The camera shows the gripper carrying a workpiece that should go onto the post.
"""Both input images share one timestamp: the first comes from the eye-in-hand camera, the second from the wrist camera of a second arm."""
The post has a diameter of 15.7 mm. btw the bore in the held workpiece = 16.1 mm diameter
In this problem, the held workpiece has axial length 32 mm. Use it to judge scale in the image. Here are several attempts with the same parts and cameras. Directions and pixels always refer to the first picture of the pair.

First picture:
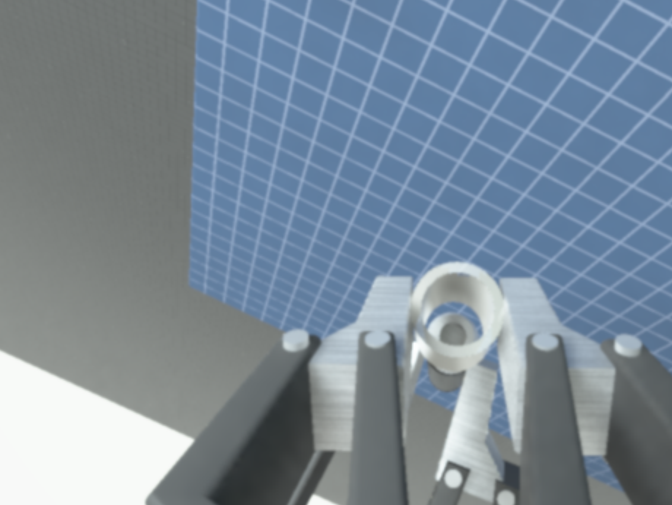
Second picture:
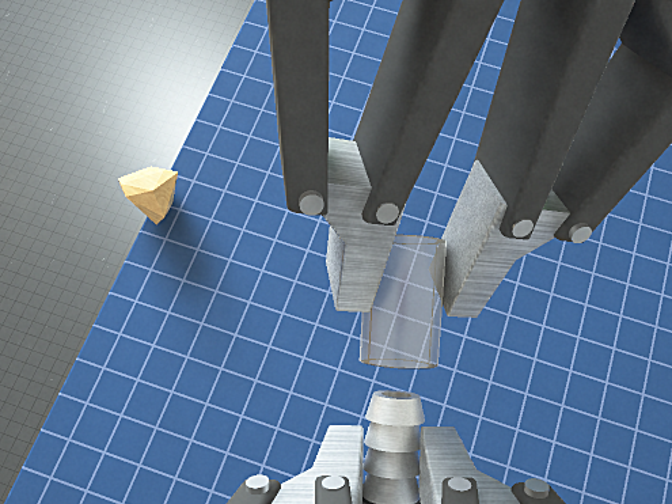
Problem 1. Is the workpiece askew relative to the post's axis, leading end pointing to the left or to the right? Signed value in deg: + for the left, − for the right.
0

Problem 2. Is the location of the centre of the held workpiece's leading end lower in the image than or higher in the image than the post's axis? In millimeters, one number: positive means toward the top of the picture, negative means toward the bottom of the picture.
0

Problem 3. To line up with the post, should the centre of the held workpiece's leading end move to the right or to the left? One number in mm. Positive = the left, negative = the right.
0

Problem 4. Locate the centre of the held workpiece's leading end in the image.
[453, 331]

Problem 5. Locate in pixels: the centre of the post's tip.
[452, 336]

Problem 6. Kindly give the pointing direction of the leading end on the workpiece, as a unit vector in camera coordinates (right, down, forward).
[0.01, 0.43, 0.90]

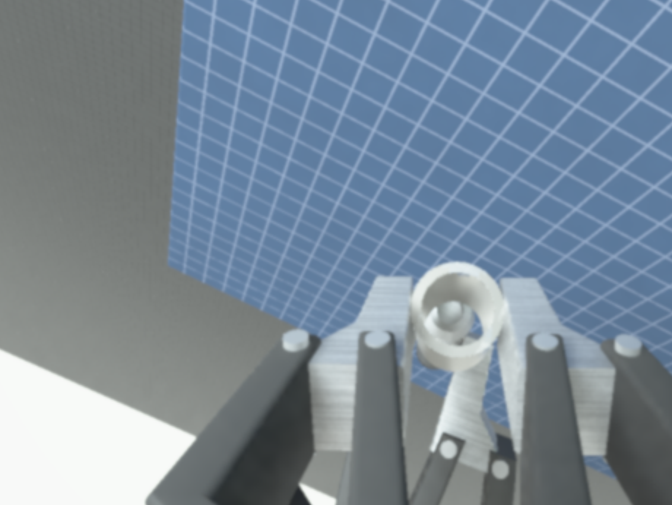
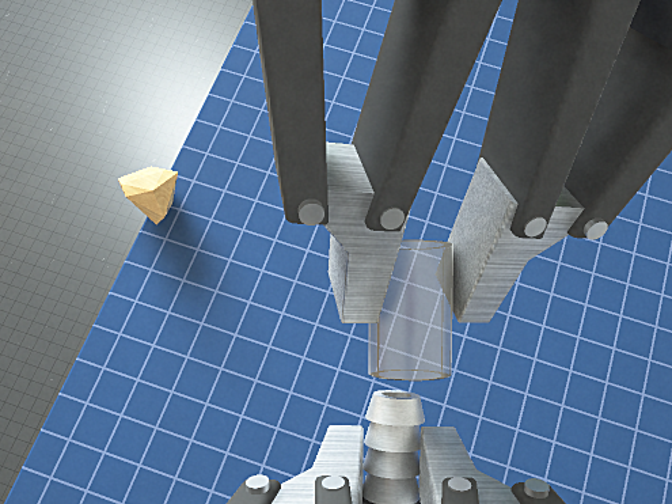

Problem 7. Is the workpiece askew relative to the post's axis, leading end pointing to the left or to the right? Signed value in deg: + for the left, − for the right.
-3

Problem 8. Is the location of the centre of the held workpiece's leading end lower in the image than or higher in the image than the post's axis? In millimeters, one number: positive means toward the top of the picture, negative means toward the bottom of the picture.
-7

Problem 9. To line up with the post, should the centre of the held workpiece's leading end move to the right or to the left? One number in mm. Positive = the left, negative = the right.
0

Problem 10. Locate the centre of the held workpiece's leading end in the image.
[453, 331]

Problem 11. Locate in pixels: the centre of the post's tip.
[450, 310]

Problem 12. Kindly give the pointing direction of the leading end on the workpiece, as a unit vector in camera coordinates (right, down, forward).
[0.01, 0.43, 0.90]

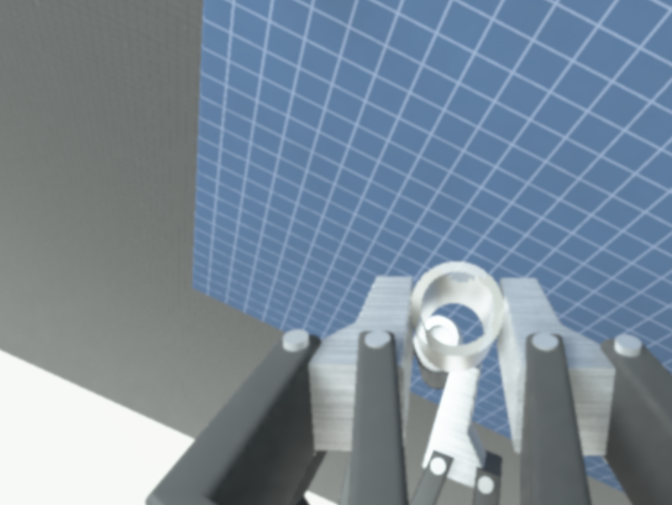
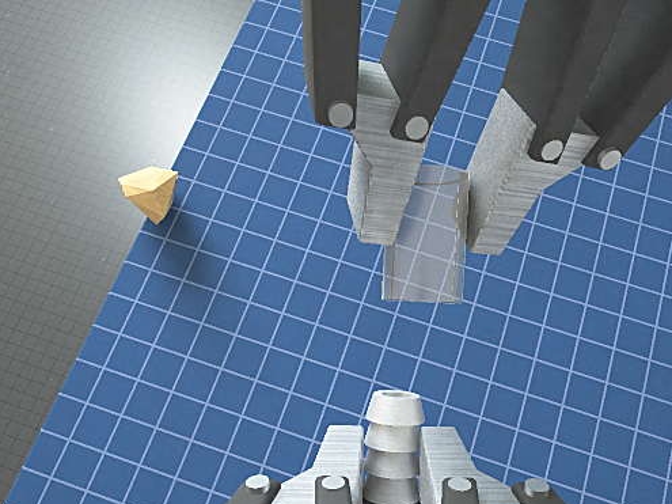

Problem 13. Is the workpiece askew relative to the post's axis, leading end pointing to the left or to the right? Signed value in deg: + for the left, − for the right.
0

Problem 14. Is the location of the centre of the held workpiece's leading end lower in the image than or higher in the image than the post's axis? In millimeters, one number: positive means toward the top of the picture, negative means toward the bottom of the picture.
-2

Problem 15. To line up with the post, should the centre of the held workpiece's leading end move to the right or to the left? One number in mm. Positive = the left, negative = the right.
4

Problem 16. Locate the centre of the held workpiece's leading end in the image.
[454, 332]

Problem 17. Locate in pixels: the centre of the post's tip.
[438, 336]

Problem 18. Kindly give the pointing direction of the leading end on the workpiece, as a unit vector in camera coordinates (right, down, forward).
[0.02, 0.44, 0.90]

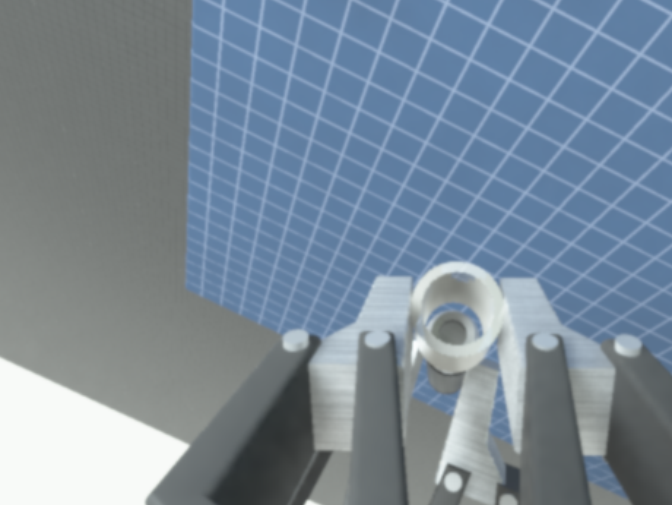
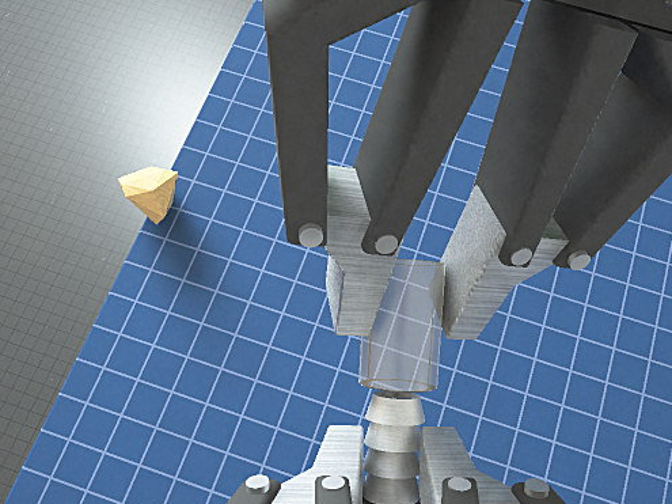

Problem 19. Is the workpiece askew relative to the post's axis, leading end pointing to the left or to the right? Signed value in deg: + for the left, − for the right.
0

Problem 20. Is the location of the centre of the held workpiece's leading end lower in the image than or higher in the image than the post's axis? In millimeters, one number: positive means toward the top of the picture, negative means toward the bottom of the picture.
0

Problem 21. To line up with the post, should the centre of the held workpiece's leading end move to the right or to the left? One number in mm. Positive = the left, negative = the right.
0

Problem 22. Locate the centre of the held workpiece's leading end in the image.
[453, 332]

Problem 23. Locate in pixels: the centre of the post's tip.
[452, 333]

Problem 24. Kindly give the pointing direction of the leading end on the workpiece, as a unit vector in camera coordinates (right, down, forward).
[0.01, 0.44, 0.90]

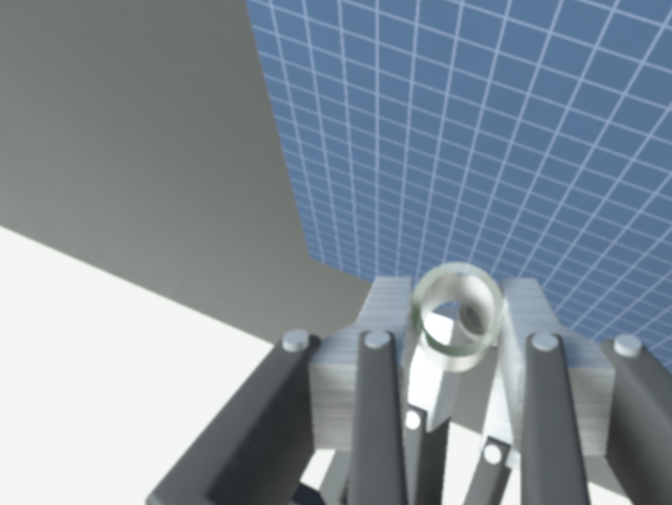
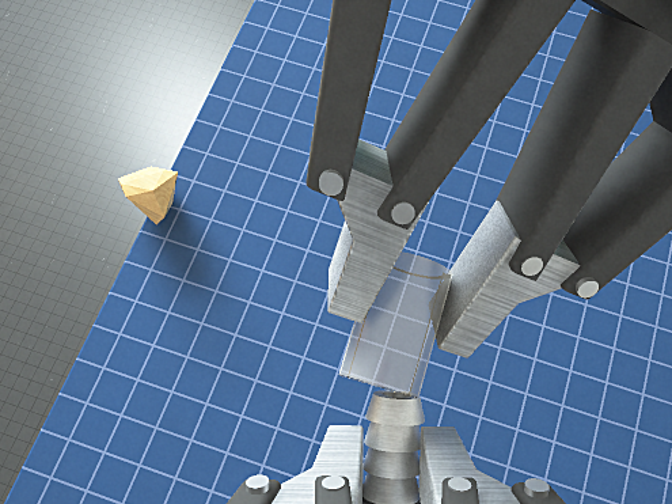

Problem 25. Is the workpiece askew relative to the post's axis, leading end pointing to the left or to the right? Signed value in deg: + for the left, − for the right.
15

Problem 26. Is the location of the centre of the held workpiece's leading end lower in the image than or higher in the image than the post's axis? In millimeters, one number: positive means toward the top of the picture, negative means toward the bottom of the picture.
-5

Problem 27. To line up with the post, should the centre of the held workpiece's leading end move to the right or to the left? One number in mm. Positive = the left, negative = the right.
-7

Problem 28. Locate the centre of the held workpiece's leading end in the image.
[453, 331]

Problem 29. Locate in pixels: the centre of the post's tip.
[480, 312]

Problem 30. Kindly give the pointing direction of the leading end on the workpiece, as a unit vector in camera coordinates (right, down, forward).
[0.01, 0.43, 0.90]
